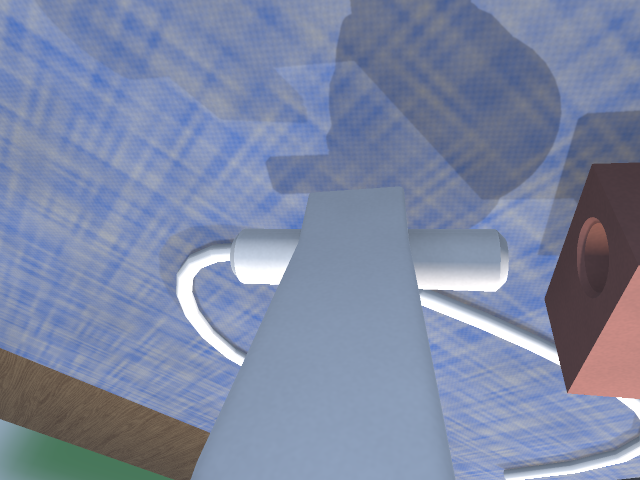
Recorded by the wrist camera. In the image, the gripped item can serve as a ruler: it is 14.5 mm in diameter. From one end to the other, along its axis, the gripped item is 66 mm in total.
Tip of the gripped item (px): (504, 260)
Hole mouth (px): (591, 257)
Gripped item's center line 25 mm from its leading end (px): (394, 258)
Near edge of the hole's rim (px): (606, 257)
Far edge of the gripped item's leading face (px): (499, 260)
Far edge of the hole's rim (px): (578, 257)
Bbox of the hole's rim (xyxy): [578, 223, 606, 292]
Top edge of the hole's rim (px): (591, 223)
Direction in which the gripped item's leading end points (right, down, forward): [0.97, 0.01, -0.22]
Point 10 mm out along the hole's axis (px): (542, 256)
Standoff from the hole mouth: 18 mm
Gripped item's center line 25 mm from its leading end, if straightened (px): (394, 258)
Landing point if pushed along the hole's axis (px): (590, 261)
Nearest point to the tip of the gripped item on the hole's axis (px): (504, 256)

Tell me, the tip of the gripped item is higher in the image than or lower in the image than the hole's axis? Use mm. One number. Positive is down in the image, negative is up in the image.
1

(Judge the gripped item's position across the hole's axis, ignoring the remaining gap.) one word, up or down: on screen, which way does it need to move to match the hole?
up

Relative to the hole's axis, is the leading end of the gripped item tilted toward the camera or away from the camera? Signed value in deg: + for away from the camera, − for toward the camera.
0
